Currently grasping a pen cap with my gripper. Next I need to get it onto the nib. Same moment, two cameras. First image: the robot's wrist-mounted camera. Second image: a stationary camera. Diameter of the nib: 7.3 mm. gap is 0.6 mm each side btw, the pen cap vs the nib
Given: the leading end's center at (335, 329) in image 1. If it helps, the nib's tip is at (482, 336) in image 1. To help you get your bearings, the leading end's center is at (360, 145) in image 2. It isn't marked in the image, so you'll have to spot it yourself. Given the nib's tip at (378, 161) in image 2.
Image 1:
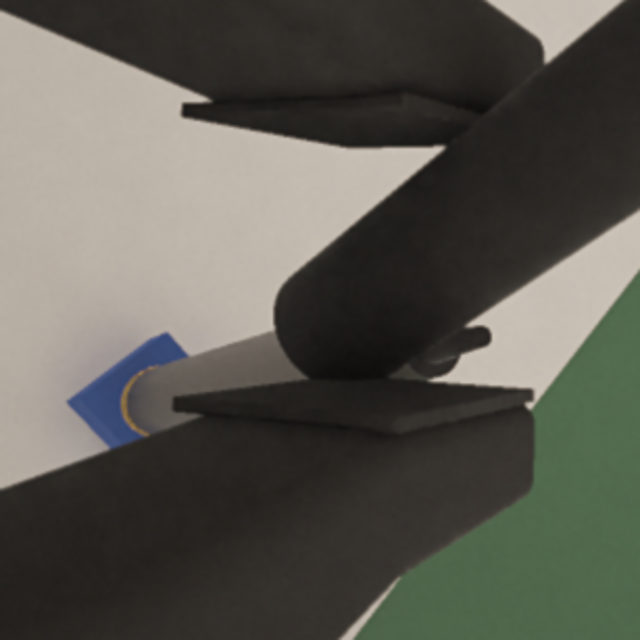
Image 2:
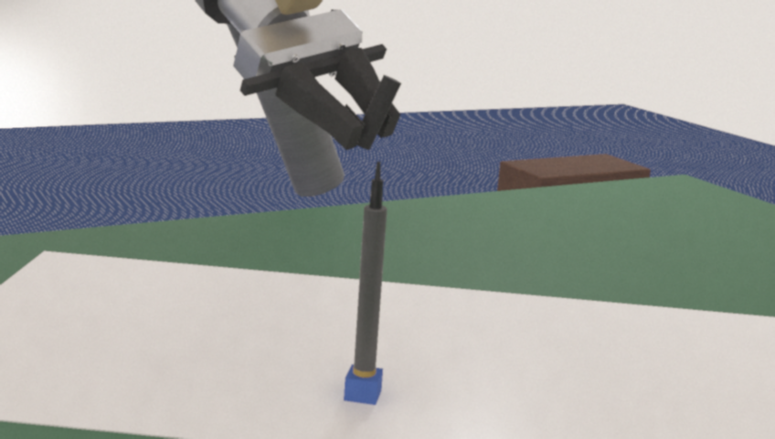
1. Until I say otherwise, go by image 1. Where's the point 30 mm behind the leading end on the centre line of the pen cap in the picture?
(582, 146)
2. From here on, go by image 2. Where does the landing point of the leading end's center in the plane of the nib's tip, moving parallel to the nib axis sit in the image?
(360, 155)
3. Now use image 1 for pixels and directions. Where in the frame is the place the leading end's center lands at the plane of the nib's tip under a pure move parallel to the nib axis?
(311, 336)
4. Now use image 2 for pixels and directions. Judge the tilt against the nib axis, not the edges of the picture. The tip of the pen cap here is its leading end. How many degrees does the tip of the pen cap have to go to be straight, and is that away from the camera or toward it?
3°, away from the camera
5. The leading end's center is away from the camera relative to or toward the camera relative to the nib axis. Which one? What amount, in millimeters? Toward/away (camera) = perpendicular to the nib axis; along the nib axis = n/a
away, 12.4 mm
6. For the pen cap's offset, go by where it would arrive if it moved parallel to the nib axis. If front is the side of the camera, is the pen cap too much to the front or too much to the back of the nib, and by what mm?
Too much to the back, 12.4 mm.
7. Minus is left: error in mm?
-10.6 mm
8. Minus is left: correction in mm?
10.6 mm
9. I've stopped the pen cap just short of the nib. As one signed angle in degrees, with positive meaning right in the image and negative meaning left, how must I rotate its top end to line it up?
-22°
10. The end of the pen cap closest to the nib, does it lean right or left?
It leans left.
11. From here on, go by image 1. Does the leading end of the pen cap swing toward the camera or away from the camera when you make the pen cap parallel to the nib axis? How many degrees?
away, 16°
